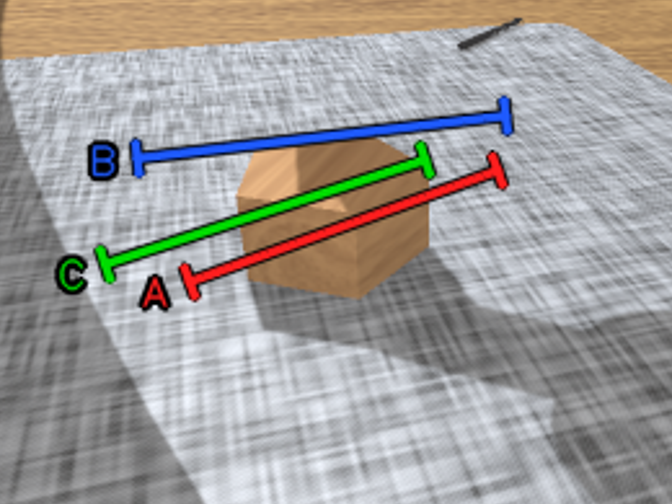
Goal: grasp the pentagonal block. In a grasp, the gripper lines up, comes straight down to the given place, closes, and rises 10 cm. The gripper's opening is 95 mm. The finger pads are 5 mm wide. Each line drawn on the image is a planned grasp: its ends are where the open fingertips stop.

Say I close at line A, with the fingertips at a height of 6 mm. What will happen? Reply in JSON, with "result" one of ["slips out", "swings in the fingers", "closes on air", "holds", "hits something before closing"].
{"result": "holds"}
